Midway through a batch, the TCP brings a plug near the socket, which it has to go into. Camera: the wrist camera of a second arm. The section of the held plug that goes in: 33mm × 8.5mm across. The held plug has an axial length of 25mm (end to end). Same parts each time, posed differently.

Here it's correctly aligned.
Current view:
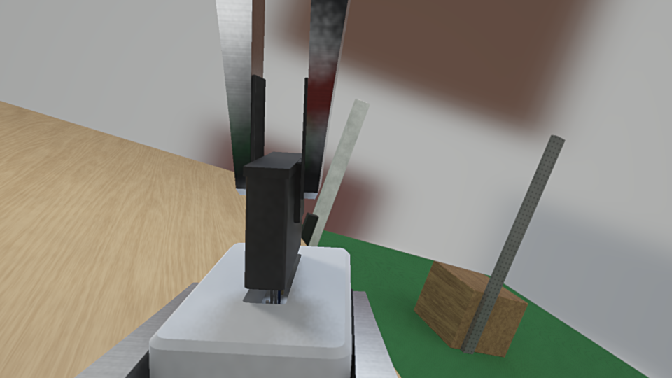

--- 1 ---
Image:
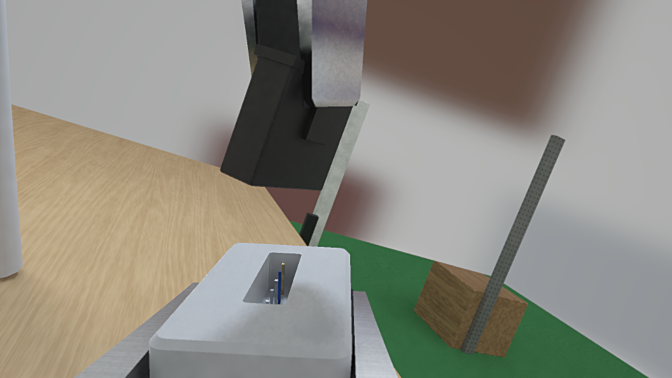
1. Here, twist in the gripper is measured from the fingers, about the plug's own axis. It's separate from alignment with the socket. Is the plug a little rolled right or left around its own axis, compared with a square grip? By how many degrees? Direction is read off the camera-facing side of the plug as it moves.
Right, 30.1°
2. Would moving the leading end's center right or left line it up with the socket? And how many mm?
Right, 0.4 mm
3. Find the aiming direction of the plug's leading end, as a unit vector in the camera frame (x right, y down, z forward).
[-0.35, 0.93, 0.11]

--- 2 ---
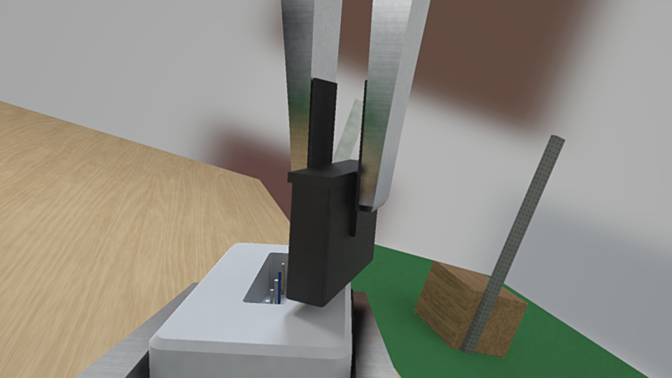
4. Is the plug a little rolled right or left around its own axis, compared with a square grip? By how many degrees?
0.0°
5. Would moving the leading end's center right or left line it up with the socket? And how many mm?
Left, 13.8 mm
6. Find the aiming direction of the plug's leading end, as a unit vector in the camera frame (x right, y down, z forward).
[-0.07, 0.98, 0.17]

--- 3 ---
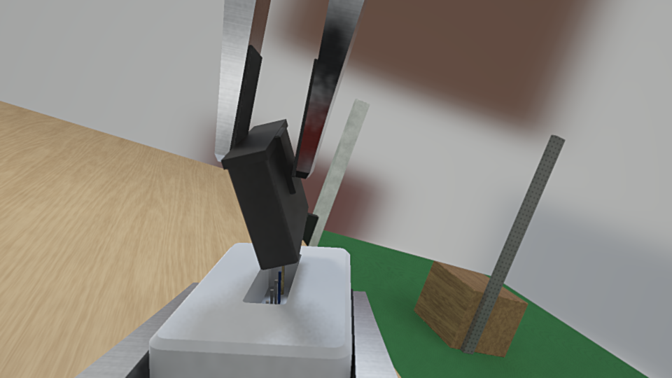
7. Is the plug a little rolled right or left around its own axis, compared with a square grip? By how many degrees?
Right, 3.4°
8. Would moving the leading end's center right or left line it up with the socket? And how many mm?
Left, 2.5 mm
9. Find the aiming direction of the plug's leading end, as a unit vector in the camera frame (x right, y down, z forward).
[0.22, 0.92, 0.32]

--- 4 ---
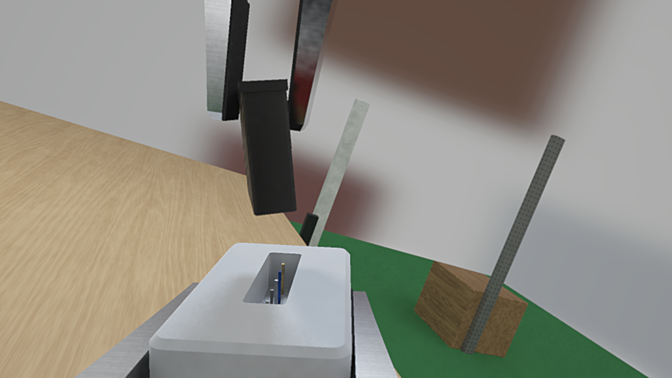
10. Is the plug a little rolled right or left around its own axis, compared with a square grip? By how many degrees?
Right, 14.5°
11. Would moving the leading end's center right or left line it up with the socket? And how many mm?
Right, 2.1 mm
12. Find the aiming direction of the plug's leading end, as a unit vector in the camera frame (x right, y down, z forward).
[0.07, 0.99, 0.15]

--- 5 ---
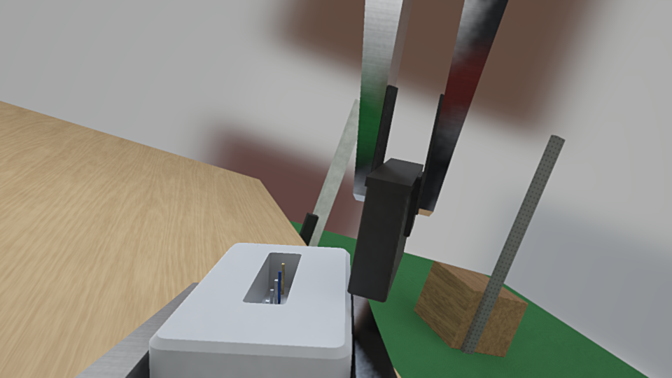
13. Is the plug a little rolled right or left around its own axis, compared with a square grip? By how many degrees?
0.0°
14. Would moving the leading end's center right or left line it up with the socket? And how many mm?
Left, 24.9 mm
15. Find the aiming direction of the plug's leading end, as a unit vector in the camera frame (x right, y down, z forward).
[-0.17, 0.96, 0.22]

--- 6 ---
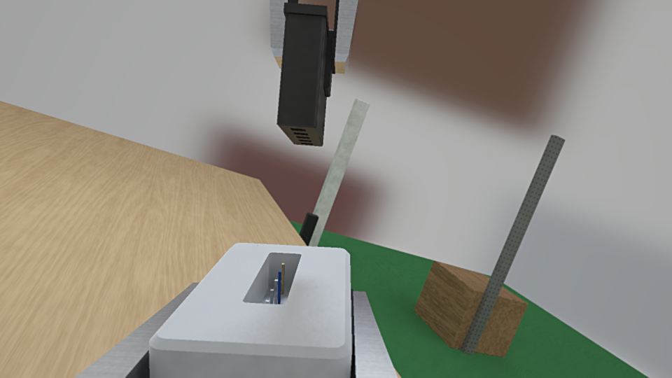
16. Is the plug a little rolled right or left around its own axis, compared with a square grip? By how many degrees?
0.0°
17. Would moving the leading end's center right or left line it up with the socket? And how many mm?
Left, 5.3 mm
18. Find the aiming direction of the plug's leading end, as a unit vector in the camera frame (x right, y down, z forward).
[-0.08, 1.00, -0.02]

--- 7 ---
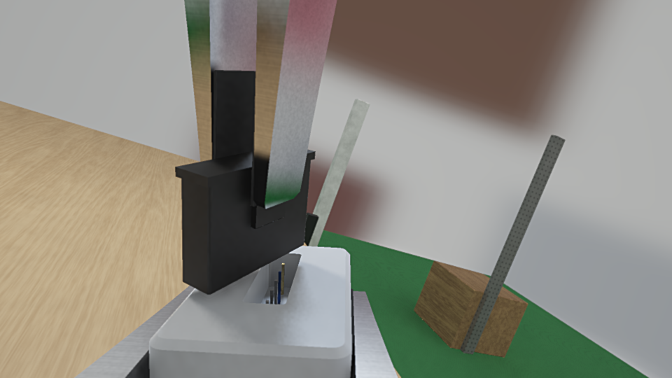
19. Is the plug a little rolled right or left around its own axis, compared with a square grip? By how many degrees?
0.0°
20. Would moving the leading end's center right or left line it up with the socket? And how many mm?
Right, 6.4 mm
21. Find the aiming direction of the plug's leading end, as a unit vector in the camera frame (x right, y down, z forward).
[-0.10, 0.95, 0.31]
